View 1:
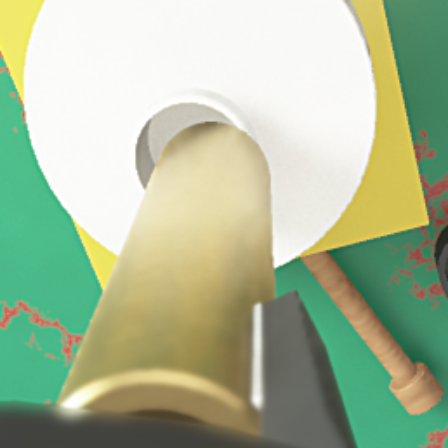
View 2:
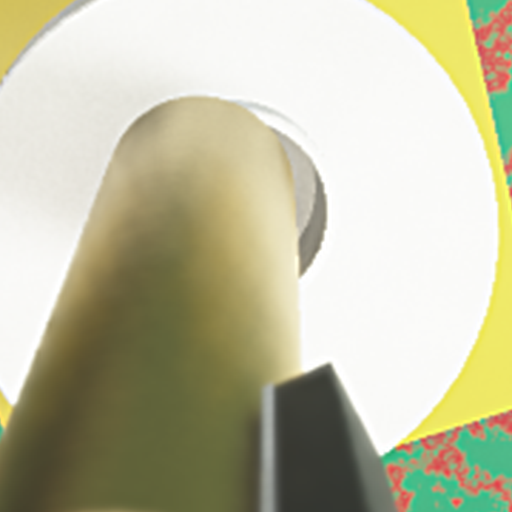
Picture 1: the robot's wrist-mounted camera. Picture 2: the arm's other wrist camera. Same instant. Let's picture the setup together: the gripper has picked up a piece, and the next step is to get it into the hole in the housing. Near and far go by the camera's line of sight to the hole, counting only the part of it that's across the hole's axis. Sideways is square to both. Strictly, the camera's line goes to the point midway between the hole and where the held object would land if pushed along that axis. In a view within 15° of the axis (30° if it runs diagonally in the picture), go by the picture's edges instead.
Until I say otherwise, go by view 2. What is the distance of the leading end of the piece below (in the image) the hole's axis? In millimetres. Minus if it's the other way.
-4.0

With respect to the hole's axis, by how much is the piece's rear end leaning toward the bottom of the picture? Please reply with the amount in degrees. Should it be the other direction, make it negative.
3

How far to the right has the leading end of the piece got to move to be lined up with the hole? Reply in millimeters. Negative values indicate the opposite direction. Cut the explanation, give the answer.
5.4

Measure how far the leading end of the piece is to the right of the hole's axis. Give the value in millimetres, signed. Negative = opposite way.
-5.4
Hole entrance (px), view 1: [192, 162]
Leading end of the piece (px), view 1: [213, 181]
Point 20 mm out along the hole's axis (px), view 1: [178, 188]
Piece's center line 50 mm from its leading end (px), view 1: [201, 247]
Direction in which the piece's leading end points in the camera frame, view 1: [0.01, -0.50, 0.87]
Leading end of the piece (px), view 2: [200, 192]
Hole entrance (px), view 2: [235, 216]
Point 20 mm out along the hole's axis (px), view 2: [243, 249]
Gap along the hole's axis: 1.5 mm
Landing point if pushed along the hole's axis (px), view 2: [199, 190]
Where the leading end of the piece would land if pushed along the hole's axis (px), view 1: [213, 179]

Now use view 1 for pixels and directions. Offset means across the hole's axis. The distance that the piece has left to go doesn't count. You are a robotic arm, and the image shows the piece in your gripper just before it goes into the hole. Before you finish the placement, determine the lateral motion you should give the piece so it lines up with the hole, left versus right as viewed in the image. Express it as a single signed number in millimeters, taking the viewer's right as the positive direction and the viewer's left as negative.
-6.6 mm
